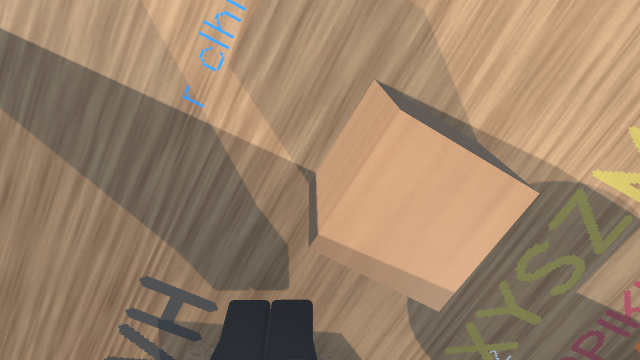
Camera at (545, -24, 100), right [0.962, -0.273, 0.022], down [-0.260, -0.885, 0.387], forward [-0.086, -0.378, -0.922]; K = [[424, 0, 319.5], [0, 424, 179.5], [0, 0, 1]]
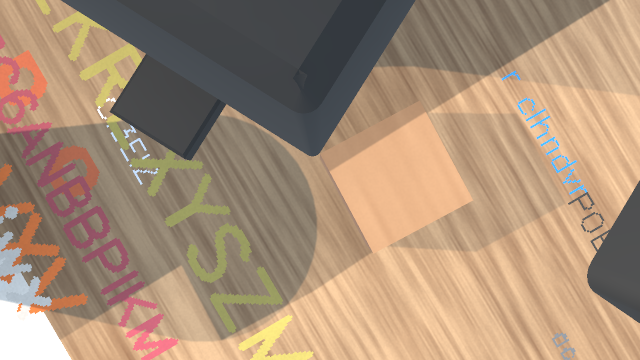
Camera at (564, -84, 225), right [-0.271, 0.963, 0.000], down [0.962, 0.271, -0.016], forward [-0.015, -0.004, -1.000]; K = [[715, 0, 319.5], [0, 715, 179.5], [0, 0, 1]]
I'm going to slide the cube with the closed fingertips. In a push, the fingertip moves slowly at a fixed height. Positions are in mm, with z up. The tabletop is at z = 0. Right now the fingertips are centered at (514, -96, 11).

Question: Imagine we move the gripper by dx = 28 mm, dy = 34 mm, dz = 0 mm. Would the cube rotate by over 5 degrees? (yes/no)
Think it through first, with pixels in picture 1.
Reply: The push goes from (271, 322) to (343, 180).
In picture 1, it goes mostly up.
The center of mass is at (404, 187). Projected to the push's height, it's at (400, 180).
The push's line passes left of the center of mass.
Pushing up, left of the center of mass, turns it clockwise.
Answer: yes
